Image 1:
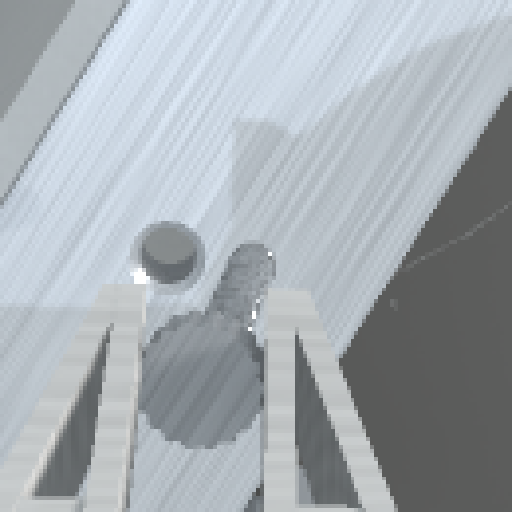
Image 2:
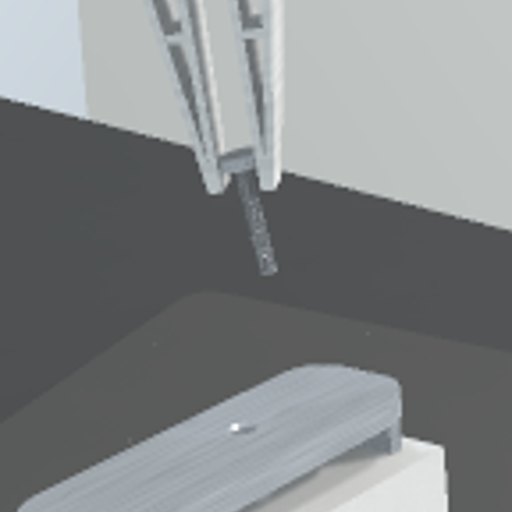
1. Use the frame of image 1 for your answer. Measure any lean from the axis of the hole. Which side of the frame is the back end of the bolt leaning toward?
Left
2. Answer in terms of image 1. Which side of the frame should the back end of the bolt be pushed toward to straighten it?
Right
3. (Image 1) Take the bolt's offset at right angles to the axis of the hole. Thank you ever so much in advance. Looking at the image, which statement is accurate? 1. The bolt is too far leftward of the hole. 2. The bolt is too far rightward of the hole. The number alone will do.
2
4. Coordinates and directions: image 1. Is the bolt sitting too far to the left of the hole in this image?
No
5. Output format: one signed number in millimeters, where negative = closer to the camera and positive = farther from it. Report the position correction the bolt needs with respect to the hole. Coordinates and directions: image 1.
8.2
